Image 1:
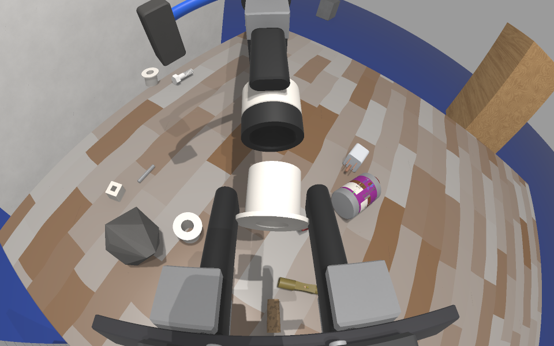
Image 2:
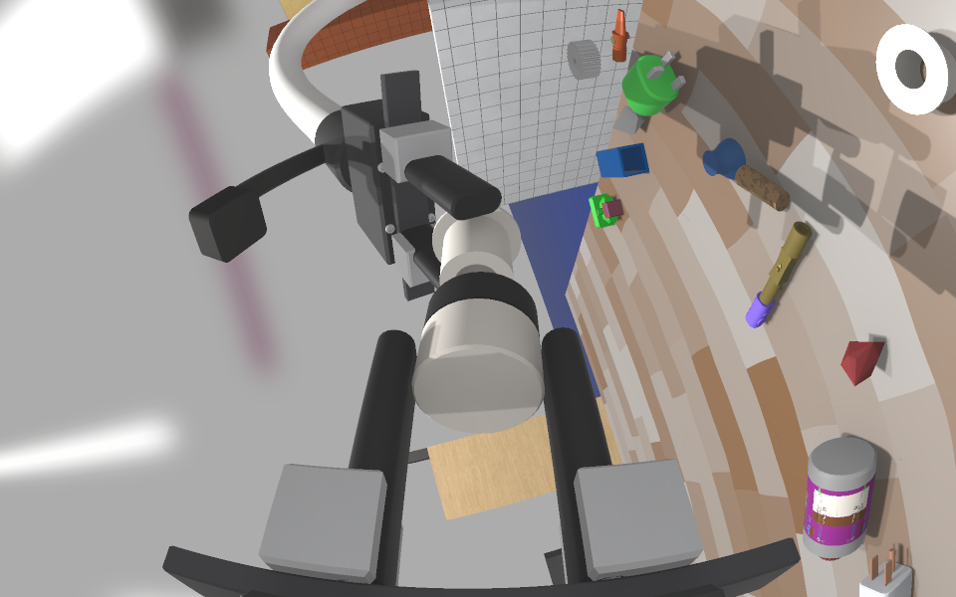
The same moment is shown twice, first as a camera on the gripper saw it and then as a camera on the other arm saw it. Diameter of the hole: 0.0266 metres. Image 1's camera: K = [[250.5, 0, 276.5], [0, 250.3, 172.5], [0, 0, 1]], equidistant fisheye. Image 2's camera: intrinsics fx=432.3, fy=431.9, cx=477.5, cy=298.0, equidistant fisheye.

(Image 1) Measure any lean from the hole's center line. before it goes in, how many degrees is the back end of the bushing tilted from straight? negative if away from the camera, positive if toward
+3°
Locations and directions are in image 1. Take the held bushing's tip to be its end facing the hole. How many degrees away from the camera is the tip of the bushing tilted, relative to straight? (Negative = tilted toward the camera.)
3°
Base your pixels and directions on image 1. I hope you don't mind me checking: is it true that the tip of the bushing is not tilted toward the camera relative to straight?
Yes
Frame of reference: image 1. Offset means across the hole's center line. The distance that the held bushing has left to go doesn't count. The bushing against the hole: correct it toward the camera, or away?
away
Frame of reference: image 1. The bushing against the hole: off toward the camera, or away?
toward the camera
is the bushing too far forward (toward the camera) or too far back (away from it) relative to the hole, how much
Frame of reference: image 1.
too far forward, 2.6 mm
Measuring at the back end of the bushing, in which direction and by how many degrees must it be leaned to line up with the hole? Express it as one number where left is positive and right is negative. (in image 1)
-5°
